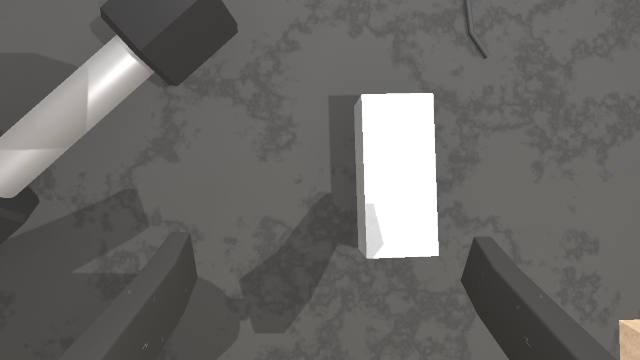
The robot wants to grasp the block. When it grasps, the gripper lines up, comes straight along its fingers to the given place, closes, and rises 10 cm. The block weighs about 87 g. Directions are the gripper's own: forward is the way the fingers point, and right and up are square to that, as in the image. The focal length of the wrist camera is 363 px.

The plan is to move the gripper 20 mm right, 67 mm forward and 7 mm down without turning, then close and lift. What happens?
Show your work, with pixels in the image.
Open fingertips: (268, 182) and (452, 186)
Their height above the table: 24 mm
Way in: clear.
The fingers overlap it by 14 mm from their tips.
Width at the pads: 37 mm
Once gripped, the pads press on it head-on.
Weight: about 87 g
Center of mass: (393, 175)
The pads can hold that.
Answer: It's held firmly, and lifts cleanly.

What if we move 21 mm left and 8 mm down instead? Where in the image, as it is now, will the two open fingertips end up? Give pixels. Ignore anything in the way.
(139, 272) and (407, 275)

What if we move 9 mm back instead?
(186, 273) and (476, 277)

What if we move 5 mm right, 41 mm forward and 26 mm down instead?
(234, 241) and (433, 244)

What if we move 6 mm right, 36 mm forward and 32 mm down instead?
(235, 257) and (435, 259)

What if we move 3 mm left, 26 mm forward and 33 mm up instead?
(195, 141) and (454, 147)

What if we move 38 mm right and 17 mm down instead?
(298, 291) and (550, 293)
